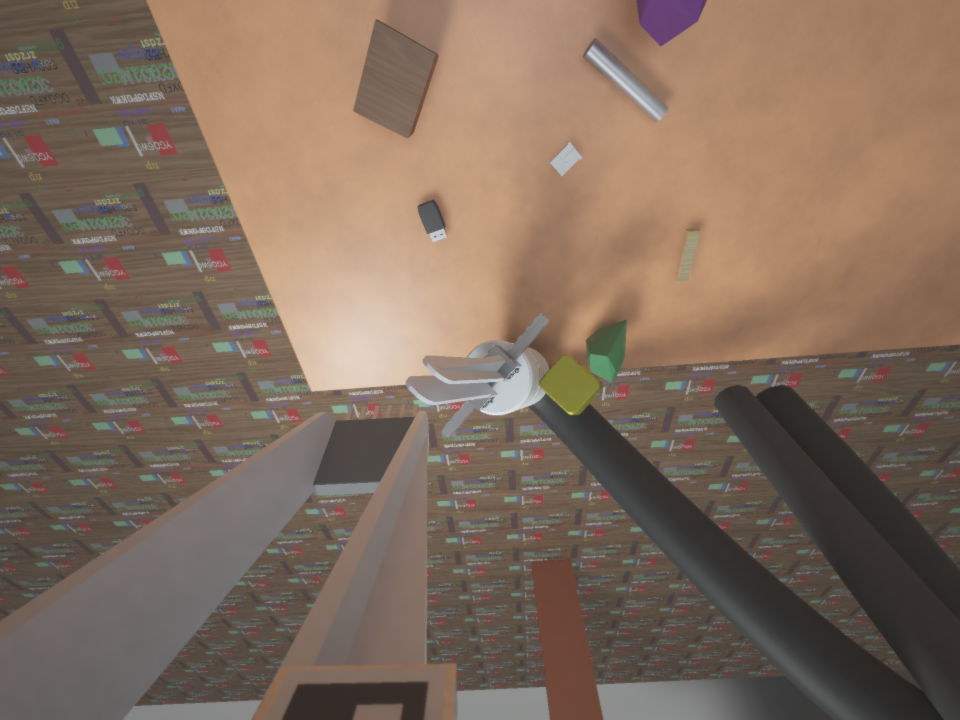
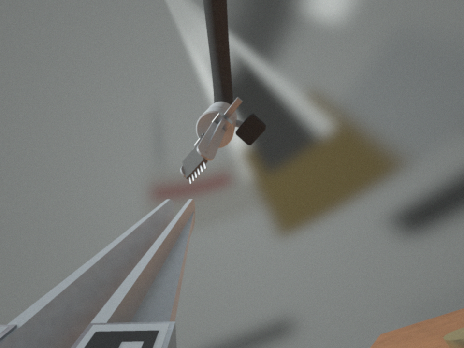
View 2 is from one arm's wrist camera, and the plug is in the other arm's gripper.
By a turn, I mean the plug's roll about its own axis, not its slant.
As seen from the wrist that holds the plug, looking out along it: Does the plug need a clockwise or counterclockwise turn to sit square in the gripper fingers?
clockwise
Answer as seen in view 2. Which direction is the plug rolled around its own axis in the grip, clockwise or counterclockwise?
clockwise
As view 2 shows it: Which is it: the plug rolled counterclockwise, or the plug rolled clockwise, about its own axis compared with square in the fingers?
clockwise
